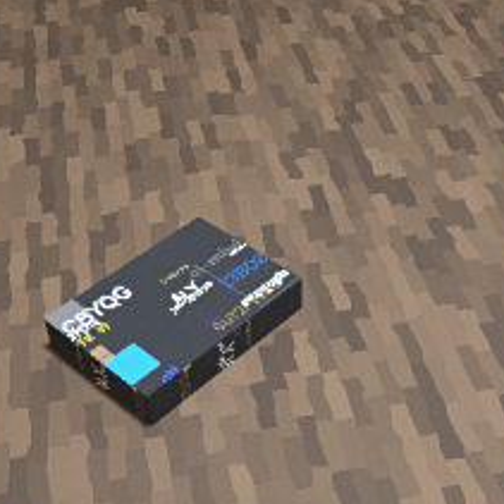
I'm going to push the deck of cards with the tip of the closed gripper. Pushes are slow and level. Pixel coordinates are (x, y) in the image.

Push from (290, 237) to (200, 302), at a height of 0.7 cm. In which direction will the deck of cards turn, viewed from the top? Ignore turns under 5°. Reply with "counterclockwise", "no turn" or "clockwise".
no turn
